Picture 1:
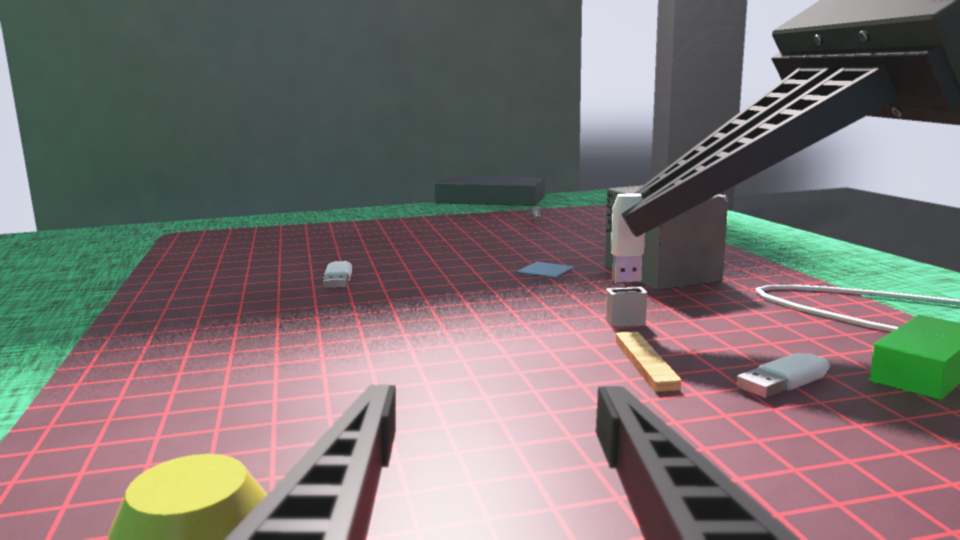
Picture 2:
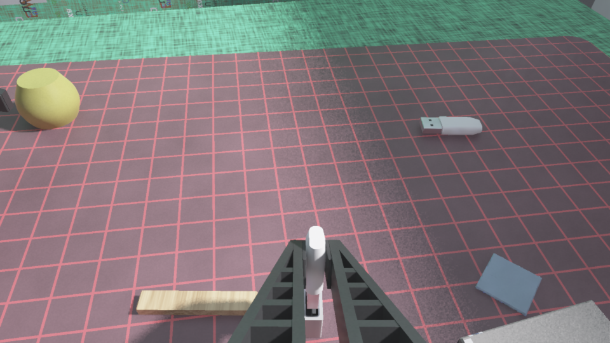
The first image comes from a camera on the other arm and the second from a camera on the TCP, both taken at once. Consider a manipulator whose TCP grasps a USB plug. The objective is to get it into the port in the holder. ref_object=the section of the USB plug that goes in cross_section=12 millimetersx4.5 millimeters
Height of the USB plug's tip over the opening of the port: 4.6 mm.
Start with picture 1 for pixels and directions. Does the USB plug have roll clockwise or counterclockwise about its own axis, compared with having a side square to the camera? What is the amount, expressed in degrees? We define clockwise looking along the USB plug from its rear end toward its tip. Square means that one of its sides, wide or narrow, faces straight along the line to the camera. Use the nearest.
17° counterclockwise
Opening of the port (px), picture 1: (626, 290)
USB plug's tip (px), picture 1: (626, 280)
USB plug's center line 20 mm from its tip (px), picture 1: (628, 236)
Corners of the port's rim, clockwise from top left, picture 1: (611, 289), (638, 288), (642, 291), (614, 292)
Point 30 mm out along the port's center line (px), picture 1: (628, 224)
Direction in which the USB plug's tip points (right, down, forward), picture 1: [0.02, 0.97, 0.26]
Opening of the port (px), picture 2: (311, 301)
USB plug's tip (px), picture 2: (312, 295)
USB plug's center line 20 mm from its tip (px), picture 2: (314, 267)
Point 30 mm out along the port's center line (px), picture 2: (314, 259)
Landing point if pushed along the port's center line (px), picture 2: (311, 301)
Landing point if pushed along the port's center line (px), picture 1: (626, 290)
